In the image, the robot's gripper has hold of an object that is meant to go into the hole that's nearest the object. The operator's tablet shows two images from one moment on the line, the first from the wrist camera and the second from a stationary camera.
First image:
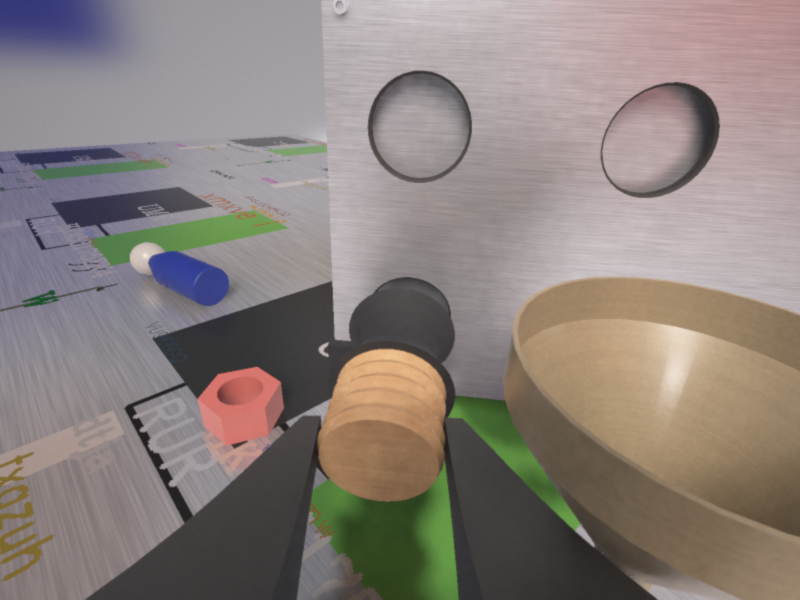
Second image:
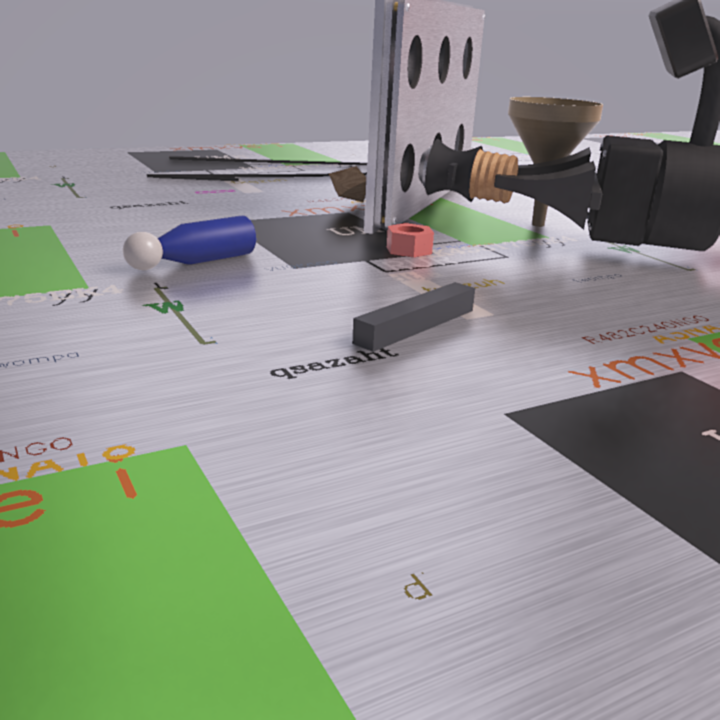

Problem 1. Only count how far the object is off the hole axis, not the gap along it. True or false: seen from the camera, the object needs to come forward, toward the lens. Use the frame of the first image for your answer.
False
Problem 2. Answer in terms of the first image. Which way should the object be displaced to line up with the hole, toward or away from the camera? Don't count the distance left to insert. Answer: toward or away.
away
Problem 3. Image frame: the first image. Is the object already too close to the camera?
Yes
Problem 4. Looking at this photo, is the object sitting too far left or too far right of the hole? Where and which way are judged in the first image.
It's sitting too far left.
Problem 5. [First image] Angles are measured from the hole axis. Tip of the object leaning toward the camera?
Yes
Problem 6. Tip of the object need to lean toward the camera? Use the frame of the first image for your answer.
No
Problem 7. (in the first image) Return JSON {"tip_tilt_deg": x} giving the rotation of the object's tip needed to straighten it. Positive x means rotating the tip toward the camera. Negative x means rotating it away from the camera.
{"tip_tilt_deg": -2.7}
